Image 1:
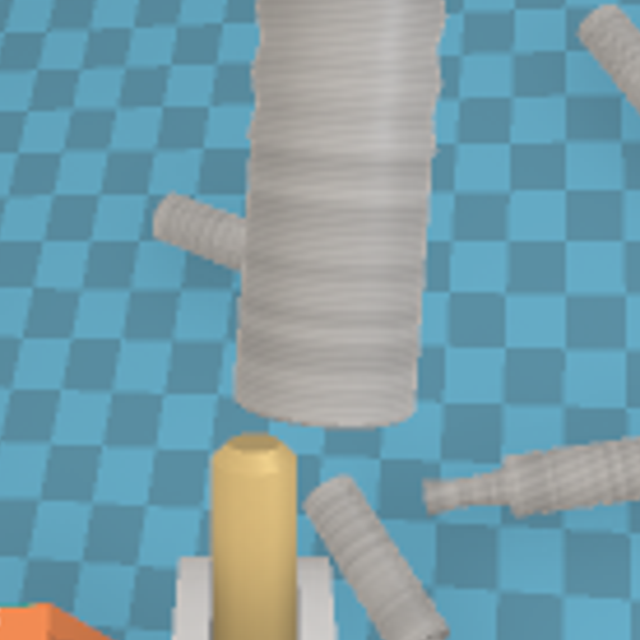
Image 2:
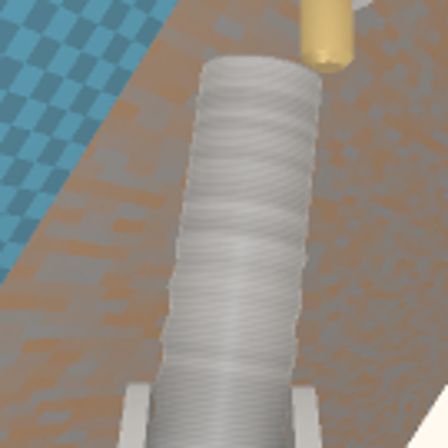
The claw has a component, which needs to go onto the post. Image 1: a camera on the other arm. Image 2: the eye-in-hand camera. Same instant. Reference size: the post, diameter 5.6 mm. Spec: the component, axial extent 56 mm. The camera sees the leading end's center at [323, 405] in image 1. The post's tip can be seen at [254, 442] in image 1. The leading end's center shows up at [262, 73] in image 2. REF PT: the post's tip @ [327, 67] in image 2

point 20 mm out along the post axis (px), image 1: [254, 137]
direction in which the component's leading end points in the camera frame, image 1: [-0.07, 1.00, 0.02]
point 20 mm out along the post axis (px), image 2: [330, 263]
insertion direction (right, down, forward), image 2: [0.02, -0.94, 0.34]
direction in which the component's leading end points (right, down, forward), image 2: [0.12, -0.94, 0.33]
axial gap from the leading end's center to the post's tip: 1 mm
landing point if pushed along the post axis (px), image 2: [262, 66]
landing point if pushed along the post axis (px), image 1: [323, 416]

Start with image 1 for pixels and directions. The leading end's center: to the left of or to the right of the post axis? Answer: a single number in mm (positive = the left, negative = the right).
-5

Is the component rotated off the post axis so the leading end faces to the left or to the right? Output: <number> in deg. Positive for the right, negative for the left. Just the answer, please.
-4

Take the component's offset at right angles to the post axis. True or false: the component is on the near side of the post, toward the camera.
False

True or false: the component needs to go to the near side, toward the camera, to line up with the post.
True

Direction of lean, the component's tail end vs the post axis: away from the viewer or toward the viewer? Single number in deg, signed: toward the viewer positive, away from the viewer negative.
-5

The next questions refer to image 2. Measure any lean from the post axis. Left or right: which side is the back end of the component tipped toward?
Left

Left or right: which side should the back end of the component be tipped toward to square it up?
Right
